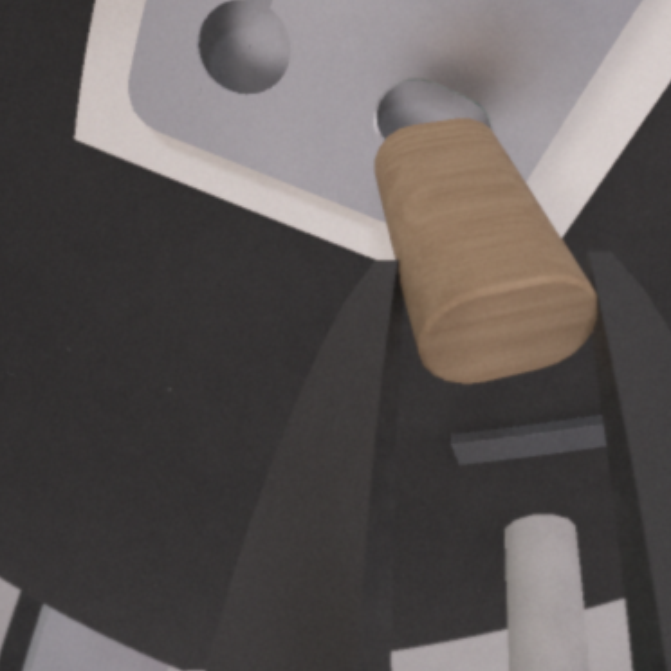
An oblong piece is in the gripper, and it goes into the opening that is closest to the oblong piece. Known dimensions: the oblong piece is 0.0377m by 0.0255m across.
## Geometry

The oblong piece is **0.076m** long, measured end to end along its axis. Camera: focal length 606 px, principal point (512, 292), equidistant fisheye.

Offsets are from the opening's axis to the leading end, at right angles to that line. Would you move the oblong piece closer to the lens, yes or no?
No
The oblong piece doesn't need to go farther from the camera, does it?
Yes, it does.
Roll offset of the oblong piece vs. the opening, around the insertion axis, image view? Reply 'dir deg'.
ccw 29
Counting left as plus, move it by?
3 mm
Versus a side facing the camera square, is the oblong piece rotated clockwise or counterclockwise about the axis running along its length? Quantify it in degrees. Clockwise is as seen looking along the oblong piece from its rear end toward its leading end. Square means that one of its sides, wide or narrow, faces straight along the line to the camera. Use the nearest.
16° clockwise
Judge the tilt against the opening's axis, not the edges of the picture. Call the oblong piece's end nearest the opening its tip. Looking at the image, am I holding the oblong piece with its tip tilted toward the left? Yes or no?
Yes
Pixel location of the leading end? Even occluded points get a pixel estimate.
(437, 159)
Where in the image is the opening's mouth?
(433, 127)
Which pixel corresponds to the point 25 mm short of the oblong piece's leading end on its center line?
(455, 202)
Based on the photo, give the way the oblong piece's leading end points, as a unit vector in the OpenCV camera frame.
[-0.29, -0.63, 0.72]
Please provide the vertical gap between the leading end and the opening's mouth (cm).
2.9
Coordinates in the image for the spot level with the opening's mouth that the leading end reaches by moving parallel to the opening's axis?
(443, 121)
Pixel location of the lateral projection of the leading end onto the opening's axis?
(425, 166)
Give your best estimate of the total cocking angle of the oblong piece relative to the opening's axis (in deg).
15
